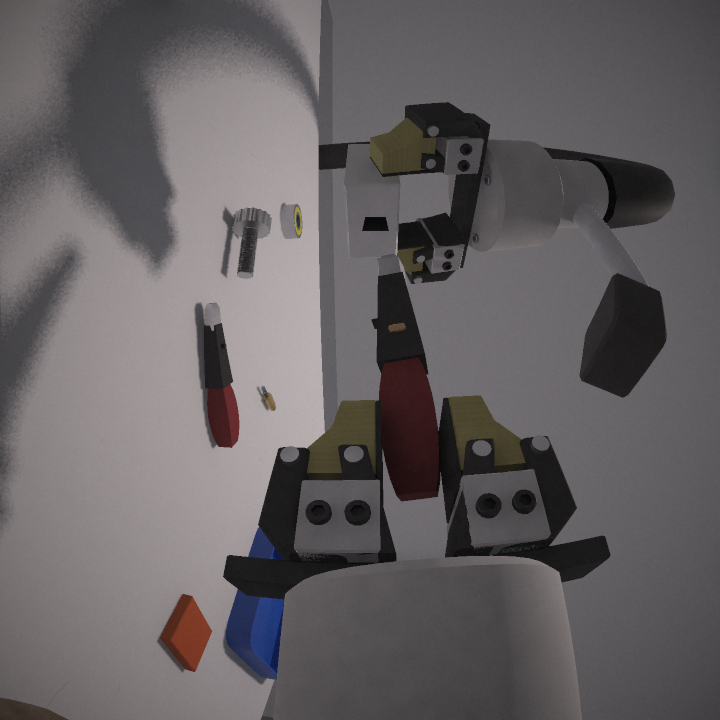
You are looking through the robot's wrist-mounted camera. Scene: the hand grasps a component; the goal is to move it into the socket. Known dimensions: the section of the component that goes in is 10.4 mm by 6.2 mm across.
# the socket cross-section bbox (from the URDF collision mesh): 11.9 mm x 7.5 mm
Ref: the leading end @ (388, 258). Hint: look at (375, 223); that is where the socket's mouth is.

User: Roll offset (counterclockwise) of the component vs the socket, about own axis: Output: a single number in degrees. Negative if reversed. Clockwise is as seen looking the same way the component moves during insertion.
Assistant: 12
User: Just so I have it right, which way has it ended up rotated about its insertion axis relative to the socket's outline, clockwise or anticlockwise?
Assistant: Anticlockwise
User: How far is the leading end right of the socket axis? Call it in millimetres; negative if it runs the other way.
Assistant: 4.8
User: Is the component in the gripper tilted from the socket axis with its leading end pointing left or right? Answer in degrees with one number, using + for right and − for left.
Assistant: -3
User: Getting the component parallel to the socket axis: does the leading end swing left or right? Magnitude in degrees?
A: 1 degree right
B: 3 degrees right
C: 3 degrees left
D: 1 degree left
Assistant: B
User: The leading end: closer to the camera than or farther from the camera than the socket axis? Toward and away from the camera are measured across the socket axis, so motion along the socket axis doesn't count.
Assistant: farther
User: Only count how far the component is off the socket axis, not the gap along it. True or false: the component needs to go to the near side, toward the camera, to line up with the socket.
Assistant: True
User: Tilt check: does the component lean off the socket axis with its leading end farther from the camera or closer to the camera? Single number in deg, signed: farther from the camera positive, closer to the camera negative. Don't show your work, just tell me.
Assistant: -3
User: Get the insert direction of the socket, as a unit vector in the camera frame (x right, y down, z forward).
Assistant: [0.02, -0.82, 0.58]
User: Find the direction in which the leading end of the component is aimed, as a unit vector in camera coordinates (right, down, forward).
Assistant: [-0.05, -0.84, 0.54]
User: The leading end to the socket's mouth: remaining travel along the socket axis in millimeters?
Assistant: 22.2 mm
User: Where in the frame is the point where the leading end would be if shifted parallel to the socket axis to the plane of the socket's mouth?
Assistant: (386, 226)
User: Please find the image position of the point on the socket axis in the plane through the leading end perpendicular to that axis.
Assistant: (376, 255)
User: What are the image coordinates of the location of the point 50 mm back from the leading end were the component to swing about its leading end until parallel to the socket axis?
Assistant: (394, 361)
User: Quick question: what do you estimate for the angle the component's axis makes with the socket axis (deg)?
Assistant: 4 degrees
